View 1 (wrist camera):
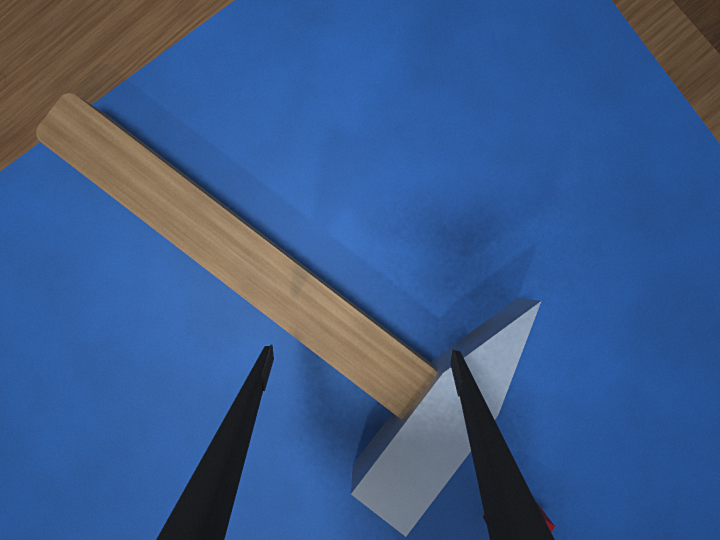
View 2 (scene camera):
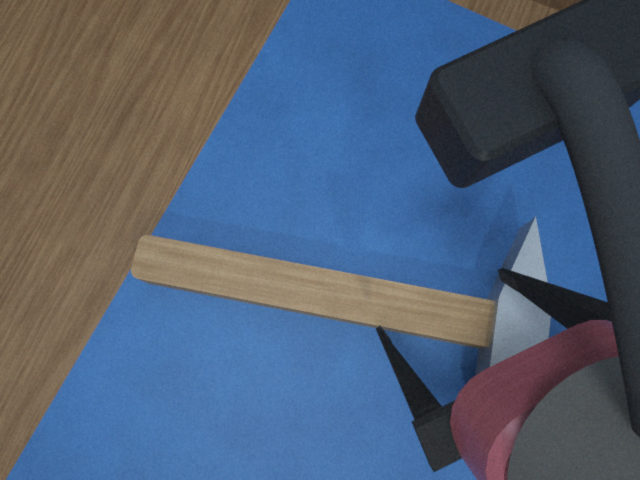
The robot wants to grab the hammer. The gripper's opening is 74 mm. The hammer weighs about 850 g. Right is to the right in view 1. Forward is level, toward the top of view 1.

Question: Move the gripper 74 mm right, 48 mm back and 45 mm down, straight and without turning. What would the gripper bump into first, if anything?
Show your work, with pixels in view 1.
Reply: Path of the gripper's tip: (362, 354) to (507, 432)
Height above the table: 52 mm to 7 mm
After 63 mm, a finger hits the hammer at (383, 405).
Answer: The hammer

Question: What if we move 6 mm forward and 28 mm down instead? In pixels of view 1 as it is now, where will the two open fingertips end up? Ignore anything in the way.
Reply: (285, 328) and (439, 332)

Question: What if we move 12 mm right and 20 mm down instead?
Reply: (308, 344) and (469, 348)

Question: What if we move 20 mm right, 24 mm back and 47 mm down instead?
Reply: (330, 383) and (472, 387)

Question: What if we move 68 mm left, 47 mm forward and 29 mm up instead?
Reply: (66, 232) and (274, 237)

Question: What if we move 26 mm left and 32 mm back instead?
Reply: (210, 428) and (388, 433)

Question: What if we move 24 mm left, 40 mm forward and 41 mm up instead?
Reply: (173, 250) and (400, 255)

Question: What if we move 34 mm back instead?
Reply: (273, 434) and (451, 439)
